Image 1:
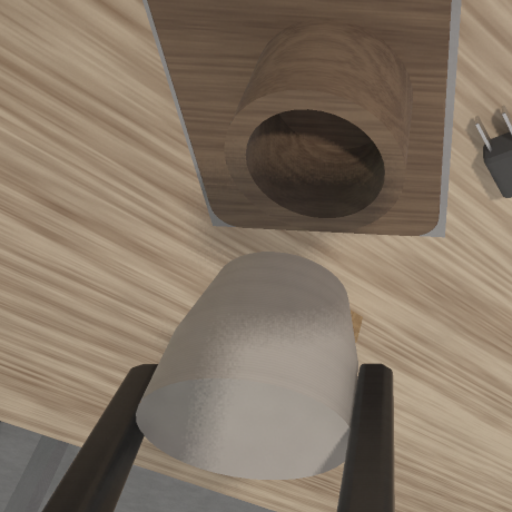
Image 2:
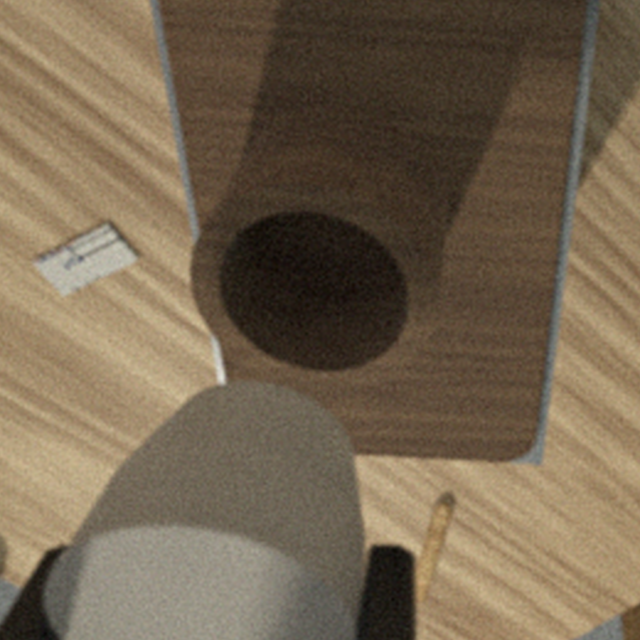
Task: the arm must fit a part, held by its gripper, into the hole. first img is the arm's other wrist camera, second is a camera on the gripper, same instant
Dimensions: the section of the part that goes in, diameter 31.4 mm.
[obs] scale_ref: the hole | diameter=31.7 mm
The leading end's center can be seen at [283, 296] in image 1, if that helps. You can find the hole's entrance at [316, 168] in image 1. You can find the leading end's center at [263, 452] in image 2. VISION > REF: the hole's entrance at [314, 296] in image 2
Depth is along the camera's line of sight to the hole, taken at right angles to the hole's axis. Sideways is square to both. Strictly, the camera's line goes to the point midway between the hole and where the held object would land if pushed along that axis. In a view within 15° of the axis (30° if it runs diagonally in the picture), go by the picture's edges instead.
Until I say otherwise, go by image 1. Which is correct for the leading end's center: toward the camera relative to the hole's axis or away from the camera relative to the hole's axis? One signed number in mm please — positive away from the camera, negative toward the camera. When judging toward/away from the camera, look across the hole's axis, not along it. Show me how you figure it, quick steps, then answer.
Image 1: leading end at [283, 296], hole at [316, 168]
Image 2: leading end at [263, 452], hole at [314, 296]
Let g be the gap along the axis, d the offset away from image 1's camera, and s the offset to the right in image 1
s ≈ 0.0 mm
In image 1 it looks 24.8 mm out along the axis: 0.65 g + 0.76 d = 24.8
In image 2 it looks 21.9 mm out along the axis: 0.57 g - 0.82 d + 0.03 s = 21.9
Solving: g = 38.3 mm, d = -0.1 mm
So: -0.1
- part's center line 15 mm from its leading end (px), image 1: [266, 364]
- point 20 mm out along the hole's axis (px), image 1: [300, 229]
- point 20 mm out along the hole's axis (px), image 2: [290, 369]
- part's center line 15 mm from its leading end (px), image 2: [234, 538]
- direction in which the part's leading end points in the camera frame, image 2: [0.03, -0.63, 0.78]
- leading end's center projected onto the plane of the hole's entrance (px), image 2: [314, 297]
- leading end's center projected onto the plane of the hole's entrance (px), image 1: [316, 168]
